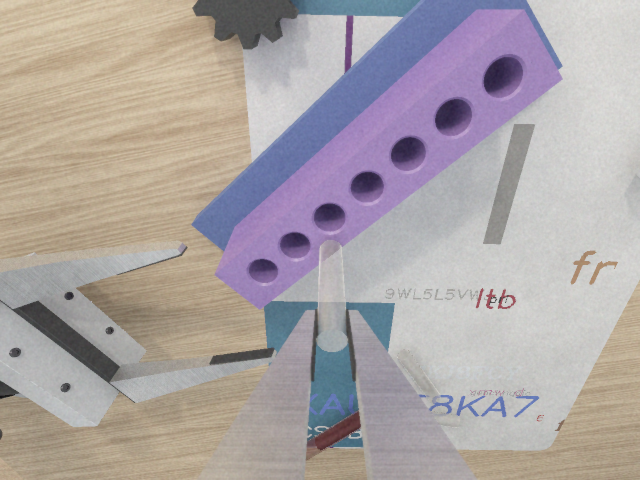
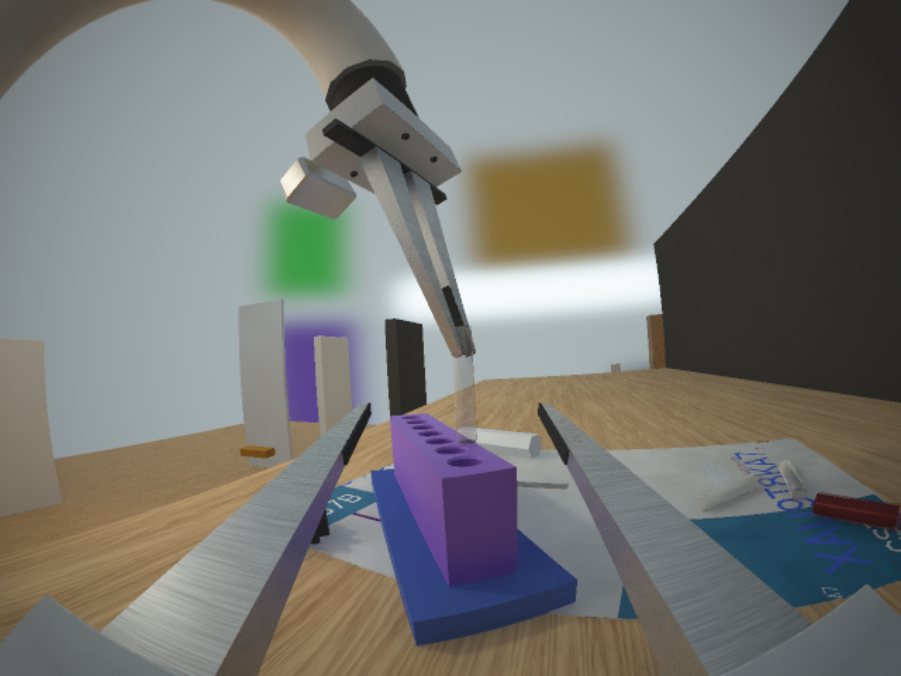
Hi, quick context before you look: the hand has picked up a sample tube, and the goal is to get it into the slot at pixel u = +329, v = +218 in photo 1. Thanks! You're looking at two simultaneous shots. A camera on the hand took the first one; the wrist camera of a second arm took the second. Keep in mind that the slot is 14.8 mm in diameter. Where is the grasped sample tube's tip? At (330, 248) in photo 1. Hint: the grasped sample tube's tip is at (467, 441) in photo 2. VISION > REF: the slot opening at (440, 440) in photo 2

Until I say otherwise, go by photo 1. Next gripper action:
Move the sample tube 16 mm toward the camera. Then guide it straight in.
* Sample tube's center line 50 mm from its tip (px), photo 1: (331, 319)
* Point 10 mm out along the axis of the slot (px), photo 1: (329, 229)
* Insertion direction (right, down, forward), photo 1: [0.00, -0.51, 0.86]
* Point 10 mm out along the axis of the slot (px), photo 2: (439, 423)
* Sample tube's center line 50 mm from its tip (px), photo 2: (462, 347)
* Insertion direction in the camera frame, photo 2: [0.06, 1.00, -0.05]
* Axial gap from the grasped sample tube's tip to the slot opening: 0 mm
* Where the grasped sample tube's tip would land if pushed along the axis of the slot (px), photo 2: (467, 441)
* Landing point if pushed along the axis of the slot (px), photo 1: (330, 248)
